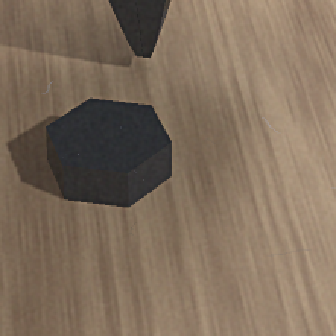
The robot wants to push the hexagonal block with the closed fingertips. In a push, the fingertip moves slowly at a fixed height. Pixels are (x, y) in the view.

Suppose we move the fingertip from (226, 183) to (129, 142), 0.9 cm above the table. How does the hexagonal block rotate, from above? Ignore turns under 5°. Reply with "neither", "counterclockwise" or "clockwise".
counterclockwise

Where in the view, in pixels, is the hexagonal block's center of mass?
(108, 151)
